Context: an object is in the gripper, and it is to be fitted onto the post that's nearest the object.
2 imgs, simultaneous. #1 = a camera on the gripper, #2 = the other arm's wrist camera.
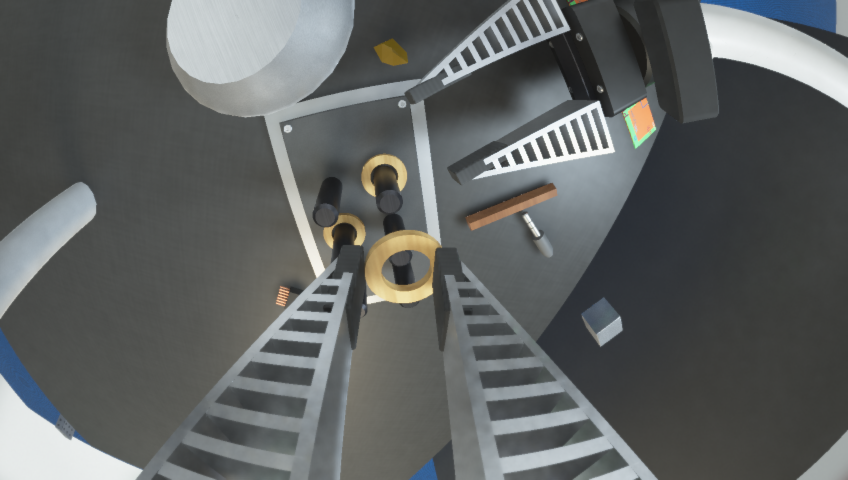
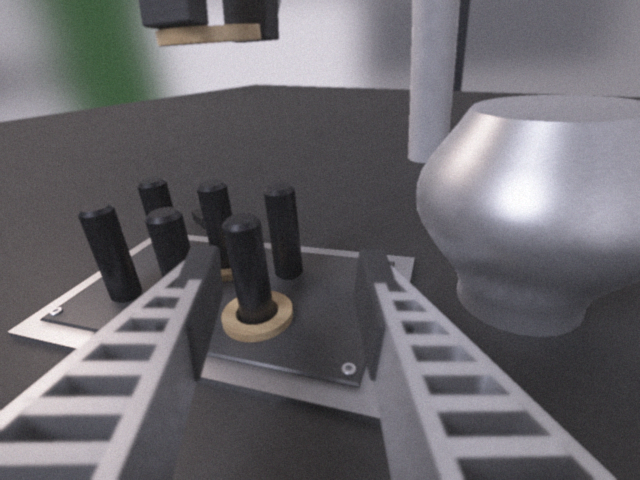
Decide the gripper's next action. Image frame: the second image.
It's lined up and straight, so guide it straight on.
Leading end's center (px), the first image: x=405, y=265
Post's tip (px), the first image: x=389, y=203
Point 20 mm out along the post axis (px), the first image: x=393, y=219
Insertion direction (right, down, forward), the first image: [-0.18, -0.51, 0.84]
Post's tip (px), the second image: x=240, y=218
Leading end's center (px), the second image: x=211, y=42
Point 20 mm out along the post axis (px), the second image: x=232, y=170
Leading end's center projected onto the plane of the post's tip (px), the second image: x=242, y=219
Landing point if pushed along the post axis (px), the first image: x=390, y=201
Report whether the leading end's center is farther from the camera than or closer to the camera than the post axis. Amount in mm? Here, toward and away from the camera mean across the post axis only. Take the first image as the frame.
Closer, 1 mm
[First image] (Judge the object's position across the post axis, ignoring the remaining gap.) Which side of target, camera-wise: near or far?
Near.
